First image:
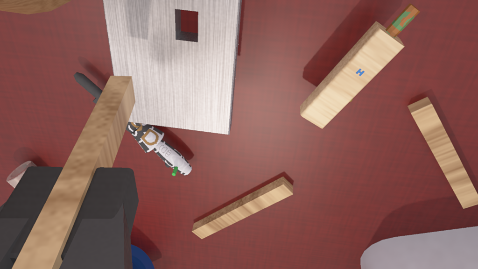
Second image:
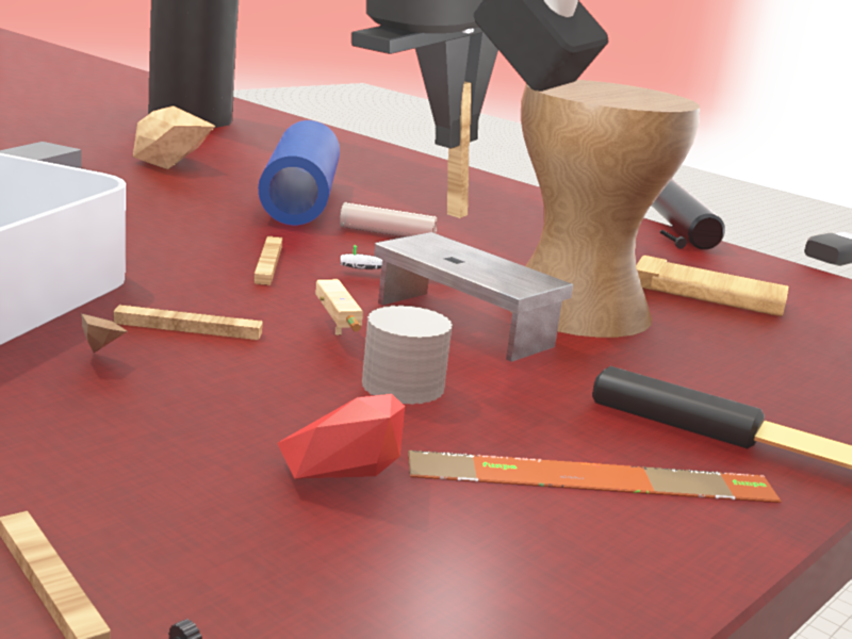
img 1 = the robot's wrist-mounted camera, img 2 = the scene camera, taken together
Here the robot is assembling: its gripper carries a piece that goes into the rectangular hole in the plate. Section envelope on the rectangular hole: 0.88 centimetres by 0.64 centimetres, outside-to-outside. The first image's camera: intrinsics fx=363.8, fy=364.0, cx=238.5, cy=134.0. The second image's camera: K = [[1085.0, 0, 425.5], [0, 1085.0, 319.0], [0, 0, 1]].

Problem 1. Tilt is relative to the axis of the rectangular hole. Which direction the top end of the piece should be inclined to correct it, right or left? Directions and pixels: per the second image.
It should be inclined to the right.
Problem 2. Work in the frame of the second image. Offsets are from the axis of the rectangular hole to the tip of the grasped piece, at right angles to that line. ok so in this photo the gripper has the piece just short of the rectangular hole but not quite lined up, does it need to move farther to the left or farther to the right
farther to the right
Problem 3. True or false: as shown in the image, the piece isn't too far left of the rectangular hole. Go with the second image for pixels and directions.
False
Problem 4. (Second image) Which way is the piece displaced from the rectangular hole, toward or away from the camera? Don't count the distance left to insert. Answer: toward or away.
away
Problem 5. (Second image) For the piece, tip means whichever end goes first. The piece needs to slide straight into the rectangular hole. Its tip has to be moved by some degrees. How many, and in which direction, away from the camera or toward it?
6 degrees, toward the camera.
